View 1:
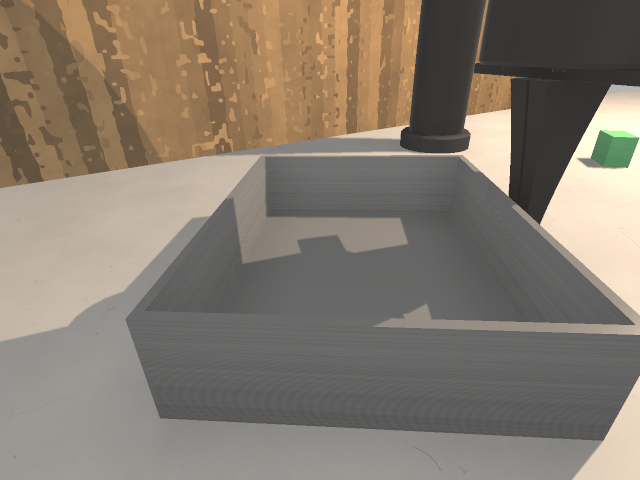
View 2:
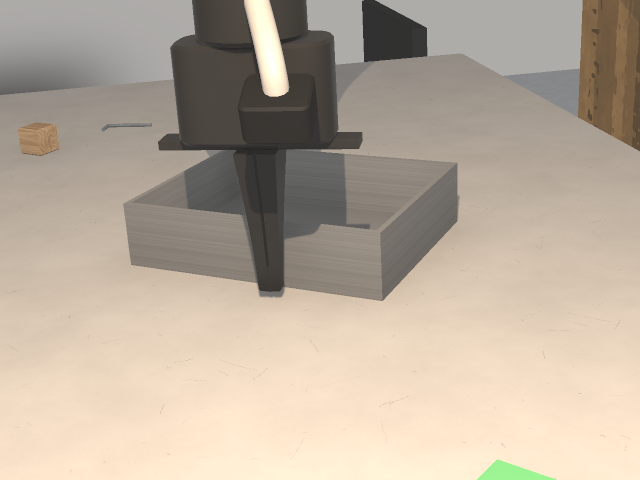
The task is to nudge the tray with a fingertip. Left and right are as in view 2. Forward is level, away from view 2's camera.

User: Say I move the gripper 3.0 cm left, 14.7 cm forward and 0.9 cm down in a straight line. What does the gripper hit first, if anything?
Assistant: The tray
